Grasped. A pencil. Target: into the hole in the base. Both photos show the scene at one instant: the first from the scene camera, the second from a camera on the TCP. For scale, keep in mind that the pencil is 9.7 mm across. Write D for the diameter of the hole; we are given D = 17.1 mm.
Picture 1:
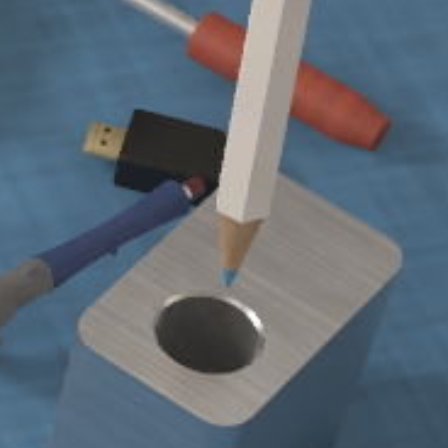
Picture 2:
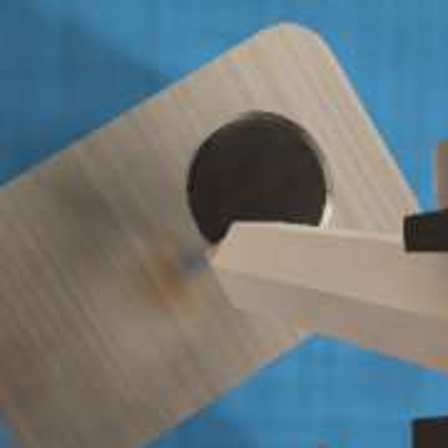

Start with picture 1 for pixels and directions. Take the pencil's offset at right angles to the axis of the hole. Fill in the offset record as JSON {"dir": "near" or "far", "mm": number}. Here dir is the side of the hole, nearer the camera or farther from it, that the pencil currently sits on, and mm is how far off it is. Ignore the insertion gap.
{"dir": "far", "mm": 10.1}
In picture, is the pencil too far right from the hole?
Yes
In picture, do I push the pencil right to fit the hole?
No
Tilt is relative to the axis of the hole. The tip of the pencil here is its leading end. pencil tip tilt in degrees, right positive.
5
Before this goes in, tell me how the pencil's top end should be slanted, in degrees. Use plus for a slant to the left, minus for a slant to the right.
-5°
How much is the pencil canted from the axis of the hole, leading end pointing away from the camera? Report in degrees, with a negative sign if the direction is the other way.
-6
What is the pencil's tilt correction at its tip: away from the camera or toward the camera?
The tip needs 6° away from the camera.
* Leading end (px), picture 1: (227,285)
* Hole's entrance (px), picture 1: (208,332)
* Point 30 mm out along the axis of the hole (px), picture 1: (246,204)
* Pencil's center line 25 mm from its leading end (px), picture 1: (250,165)
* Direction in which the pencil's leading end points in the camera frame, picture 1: [0.00, 0.71, 0.71]
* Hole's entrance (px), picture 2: (259,190)
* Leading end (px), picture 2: (209,254)
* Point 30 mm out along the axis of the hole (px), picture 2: (356,151)
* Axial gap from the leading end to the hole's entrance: 1.5 mm
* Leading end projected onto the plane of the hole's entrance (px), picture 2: (206,255)
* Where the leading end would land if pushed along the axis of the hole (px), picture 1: (225,291)
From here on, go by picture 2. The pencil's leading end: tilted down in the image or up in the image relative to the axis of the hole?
Up
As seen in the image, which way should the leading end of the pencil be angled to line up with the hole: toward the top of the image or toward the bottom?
bottom
